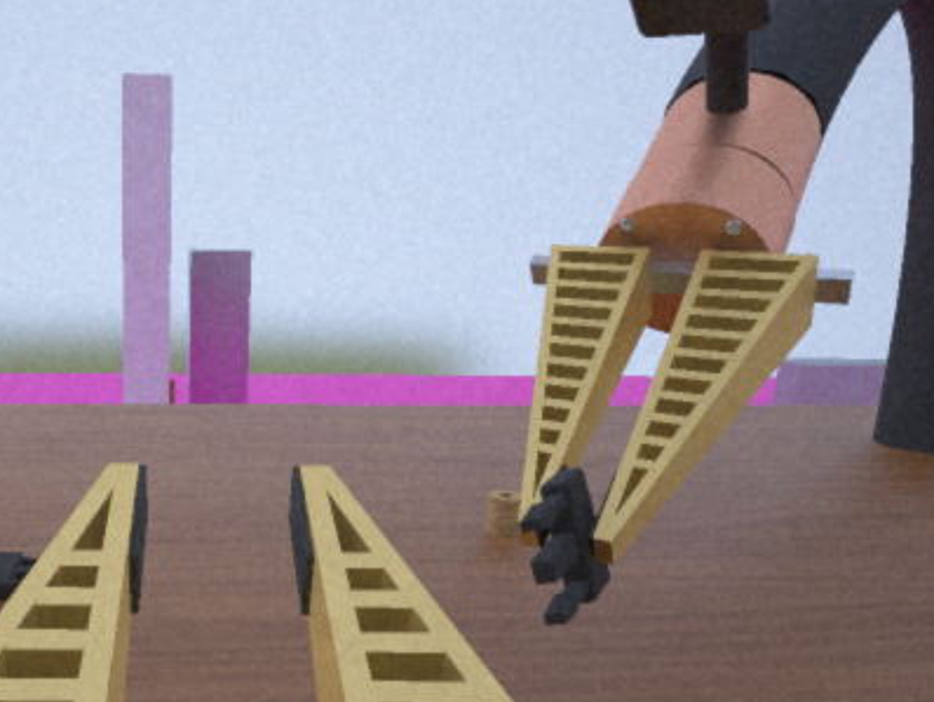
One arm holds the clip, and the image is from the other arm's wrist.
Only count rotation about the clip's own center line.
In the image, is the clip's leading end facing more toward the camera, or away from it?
Toward
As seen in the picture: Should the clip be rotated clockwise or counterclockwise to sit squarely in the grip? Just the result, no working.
Clockwise
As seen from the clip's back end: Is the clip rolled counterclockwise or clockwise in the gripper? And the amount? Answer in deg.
Clockwise, 19.6°
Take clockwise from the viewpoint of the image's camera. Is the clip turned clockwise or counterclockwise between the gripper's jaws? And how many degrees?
Counterclockwise, 19.6°
